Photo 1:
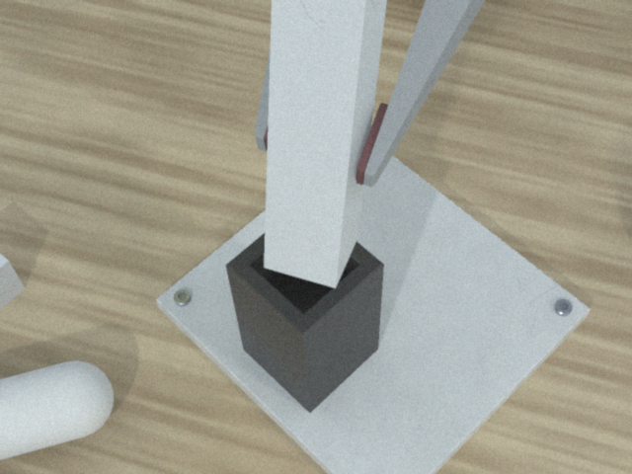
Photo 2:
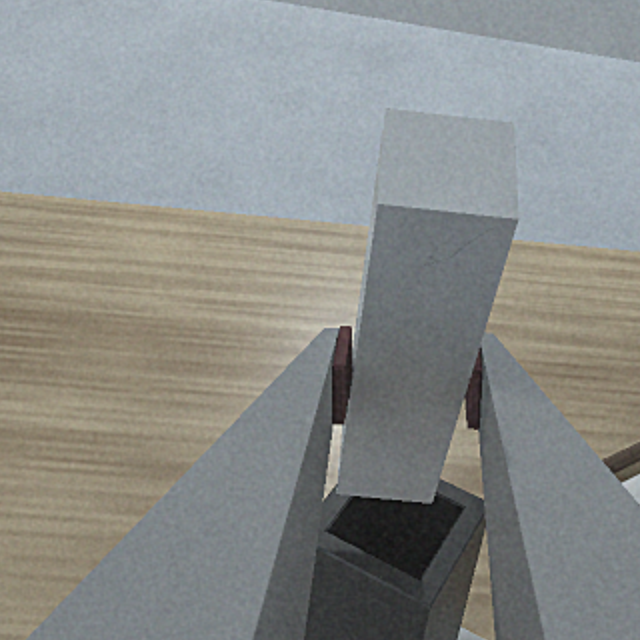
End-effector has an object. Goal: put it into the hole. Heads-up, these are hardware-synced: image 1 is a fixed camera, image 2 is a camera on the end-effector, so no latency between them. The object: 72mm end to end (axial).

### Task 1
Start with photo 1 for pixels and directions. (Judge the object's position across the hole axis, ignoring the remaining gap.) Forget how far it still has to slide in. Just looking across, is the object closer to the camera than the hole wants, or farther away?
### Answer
closer
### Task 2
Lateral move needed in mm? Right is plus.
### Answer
-2 mm
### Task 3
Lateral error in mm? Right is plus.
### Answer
2 mm
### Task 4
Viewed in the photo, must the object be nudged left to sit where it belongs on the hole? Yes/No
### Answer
Yes
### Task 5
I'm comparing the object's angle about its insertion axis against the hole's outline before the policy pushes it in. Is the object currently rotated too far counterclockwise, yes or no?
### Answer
Yes.
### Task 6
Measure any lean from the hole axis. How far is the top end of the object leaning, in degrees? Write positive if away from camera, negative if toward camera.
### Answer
+14°
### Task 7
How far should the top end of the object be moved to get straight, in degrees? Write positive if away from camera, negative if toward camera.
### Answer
-14°
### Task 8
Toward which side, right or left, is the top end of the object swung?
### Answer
right
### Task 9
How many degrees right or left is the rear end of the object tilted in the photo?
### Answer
5° right.
